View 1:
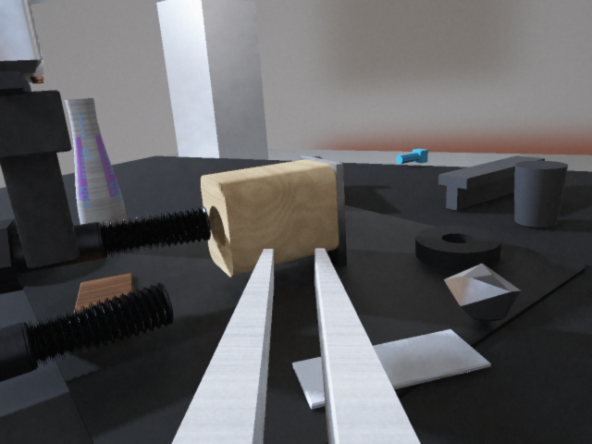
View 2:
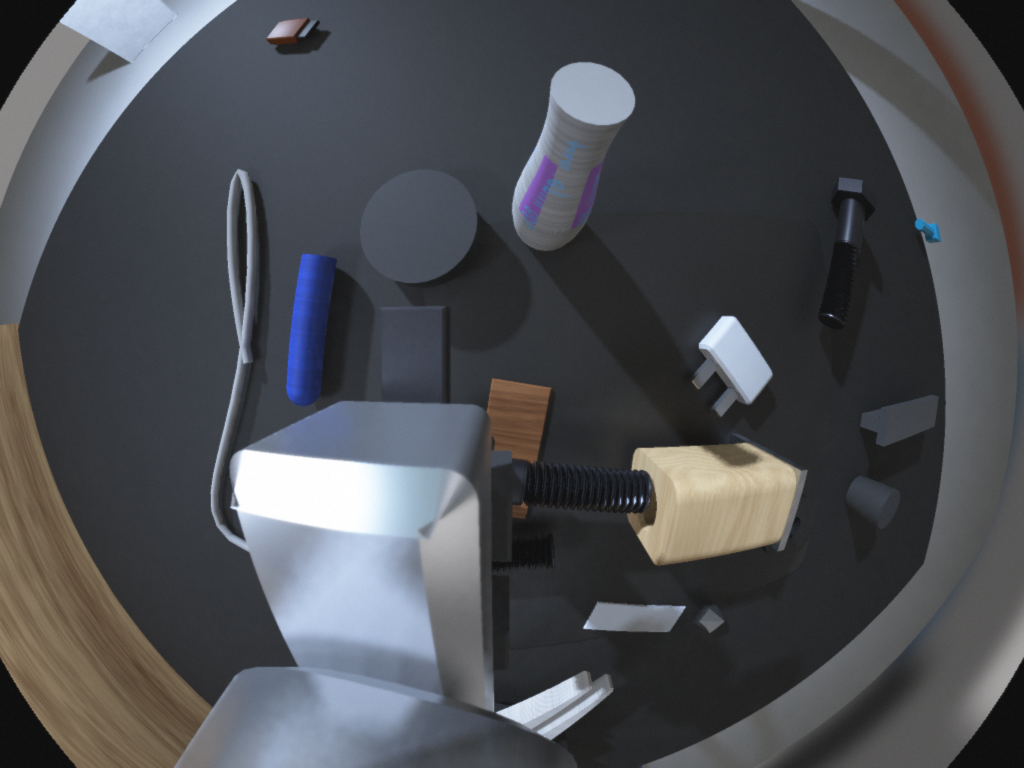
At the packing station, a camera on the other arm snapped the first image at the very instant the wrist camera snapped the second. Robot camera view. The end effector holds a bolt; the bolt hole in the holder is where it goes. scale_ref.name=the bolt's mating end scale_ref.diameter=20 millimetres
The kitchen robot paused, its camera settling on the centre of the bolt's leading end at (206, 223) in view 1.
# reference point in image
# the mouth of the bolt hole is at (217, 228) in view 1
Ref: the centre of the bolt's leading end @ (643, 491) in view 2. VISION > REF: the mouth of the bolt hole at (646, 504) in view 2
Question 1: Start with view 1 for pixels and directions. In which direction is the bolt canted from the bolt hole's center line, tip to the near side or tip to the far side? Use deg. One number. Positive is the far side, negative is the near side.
-6
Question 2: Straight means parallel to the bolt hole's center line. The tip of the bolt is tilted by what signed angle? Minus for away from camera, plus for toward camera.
+6°
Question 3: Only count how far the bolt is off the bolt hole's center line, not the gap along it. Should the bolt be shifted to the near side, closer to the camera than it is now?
Yes
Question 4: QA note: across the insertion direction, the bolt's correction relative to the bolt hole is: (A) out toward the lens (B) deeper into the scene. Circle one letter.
A
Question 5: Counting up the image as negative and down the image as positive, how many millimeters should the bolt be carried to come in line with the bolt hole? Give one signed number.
+4 mm
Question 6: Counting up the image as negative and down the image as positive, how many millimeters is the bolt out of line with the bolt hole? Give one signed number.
-4 mm
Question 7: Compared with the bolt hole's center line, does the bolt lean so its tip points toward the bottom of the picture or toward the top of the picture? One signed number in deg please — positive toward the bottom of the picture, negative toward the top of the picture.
2
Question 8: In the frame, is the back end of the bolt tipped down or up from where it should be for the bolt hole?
up
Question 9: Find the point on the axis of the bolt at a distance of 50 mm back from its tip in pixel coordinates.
(110, 238)
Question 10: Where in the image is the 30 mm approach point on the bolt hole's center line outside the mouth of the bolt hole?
(161, 240)
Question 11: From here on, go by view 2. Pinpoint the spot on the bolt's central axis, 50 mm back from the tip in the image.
(532, 483)
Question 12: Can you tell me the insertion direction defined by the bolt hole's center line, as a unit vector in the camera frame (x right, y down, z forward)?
[1.00, 0.02, 0.02]
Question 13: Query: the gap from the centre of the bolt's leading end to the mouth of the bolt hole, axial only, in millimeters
3 mm
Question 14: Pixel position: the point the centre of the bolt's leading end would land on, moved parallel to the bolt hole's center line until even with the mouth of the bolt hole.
(649, 491)
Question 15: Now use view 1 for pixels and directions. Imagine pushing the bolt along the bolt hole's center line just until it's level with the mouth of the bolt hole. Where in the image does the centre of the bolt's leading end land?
(212, 221)
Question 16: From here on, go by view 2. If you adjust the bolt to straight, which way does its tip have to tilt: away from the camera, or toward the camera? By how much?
Toward the camera, 4 degrees
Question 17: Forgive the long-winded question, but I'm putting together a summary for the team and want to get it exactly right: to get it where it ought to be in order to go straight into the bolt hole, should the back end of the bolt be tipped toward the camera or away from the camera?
Away
